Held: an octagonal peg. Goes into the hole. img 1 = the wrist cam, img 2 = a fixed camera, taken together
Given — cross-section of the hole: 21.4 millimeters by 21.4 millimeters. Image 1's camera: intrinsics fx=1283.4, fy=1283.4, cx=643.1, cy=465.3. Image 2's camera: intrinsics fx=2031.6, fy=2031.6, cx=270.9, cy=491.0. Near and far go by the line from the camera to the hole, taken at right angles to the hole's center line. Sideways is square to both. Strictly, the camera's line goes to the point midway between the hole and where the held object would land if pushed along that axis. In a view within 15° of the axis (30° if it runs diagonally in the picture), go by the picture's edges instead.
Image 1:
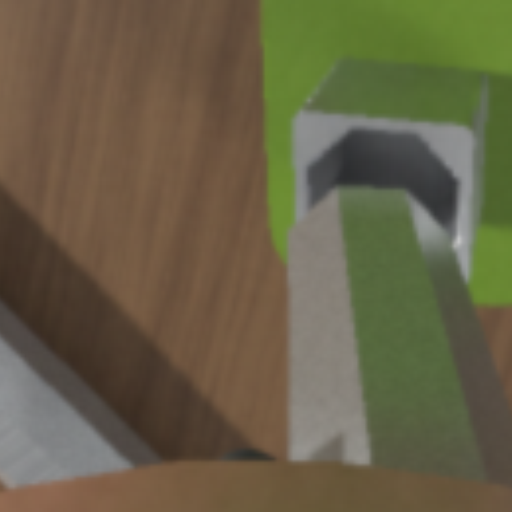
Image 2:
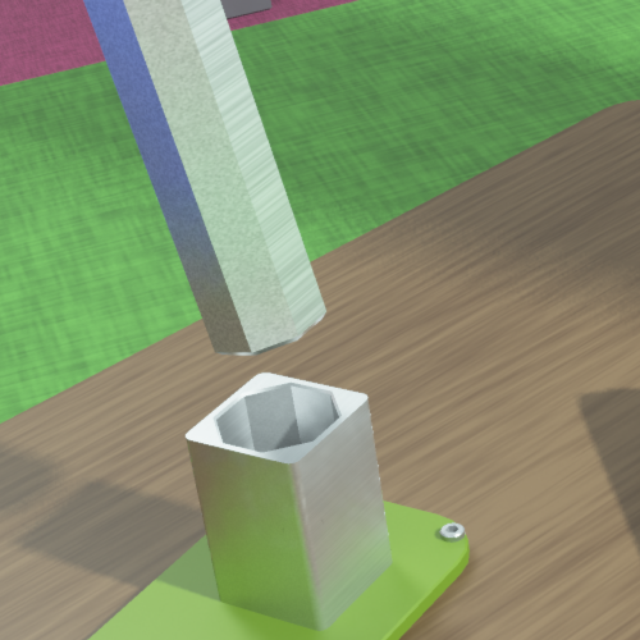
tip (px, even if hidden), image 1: (369, 262)
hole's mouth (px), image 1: (383, 205)
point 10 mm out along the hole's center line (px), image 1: (374, 228)
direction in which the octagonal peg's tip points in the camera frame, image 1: [-0.24, -0.47, 0.85]
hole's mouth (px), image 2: (276, 416)
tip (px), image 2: (269, 329)
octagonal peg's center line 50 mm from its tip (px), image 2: (175, 65)
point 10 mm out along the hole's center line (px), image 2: (268, 368)
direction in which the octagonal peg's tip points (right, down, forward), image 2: [0.31, 0.84, 0.44]
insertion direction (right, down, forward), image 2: [0.15, 0.83, 0.53]
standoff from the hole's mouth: 16.7 mm
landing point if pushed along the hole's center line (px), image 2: (283, 409)
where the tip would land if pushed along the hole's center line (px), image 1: (384, 222)
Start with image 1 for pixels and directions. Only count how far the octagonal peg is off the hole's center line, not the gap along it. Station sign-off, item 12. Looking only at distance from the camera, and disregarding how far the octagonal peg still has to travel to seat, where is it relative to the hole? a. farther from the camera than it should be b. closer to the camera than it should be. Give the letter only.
a
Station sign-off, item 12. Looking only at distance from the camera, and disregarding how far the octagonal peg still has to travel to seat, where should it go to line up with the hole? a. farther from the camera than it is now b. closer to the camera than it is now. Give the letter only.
b
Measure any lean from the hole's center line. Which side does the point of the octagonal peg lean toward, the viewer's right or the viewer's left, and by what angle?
The viewer's left, 9°
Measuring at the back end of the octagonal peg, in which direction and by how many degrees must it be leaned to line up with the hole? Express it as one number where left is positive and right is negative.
+9°
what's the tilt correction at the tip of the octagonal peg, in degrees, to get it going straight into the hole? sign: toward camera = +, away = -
+5°
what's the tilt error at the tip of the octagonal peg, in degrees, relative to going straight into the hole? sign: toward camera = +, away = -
-5°
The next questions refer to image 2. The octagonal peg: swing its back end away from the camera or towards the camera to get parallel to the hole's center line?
towards
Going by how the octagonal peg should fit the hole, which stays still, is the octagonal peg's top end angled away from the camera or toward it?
The top end is angled 6 degrees away from the camera.
